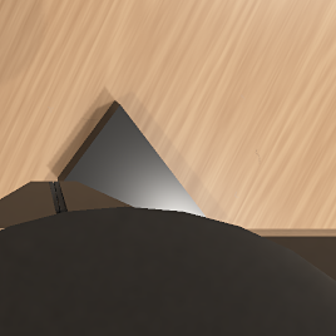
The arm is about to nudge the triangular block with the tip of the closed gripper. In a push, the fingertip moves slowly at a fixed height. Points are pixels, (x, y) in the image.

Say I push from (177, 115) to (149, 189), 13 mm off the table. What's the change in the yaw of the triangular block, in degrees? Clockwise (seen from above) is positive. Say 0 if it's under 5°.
22
